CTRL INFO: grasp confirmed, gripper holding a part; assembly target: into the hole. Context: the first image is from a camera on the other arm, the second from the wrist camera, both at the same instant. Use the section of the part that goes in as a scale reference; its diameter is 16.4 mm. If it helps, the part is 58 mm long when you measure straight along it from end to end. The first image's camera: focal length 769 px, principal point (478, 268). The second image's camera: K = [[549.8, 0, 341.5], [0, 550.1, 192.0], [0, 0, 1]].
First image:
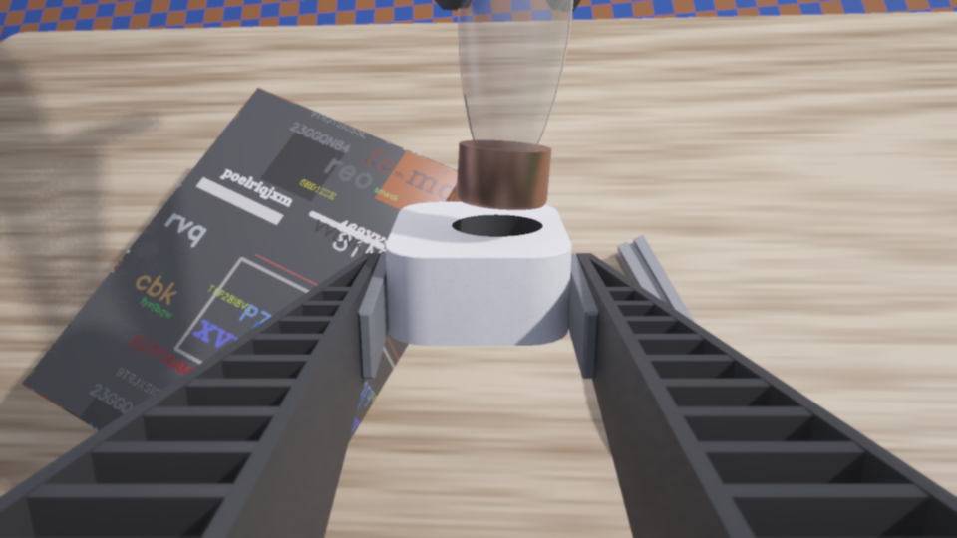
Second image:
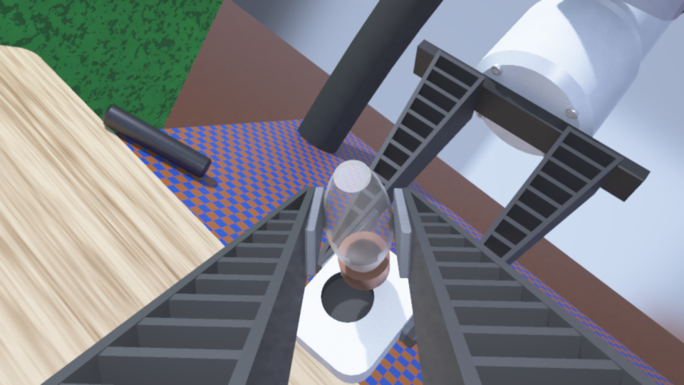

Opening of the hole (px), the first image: (497, 225)
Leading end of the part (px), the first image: (501, 201)
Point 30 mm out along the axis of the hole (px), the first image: (498, 64)
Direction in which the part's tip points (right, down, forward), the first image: [-0.06, 0.96, 0.27]
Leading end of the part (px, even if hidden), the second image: (365, 267)
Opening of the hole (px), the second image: (347, 296)
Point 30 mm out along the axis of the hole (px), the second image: (346, 264)
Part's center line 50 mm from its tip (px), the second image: (354, 193)
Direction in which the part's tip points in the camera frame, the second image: [0.09, 0.48, 0.87]
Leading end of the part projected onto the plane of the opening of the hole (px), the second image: (364, 274)
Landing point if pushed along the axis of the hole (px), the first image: (500, 238)
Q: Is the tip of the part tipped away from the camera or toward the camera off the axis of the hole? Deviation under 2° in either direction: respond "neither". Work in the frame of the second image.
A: neither
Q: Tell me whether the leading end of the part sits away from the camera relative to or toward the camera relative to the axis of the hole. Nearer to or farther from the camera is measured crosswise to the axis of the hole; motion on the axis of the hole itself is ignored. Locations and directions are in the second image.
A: Away
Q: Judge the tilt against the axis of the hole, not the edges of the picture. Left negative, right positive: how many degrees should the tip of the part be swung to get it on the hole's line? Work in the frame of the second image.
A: -4°
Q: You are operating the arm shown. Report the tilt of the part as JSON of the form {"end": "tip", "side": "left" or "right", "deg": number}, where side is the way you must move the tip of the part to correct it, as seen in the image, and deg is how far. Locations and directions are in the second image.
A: {"end": "tip", "side": "left", "deg": 4}
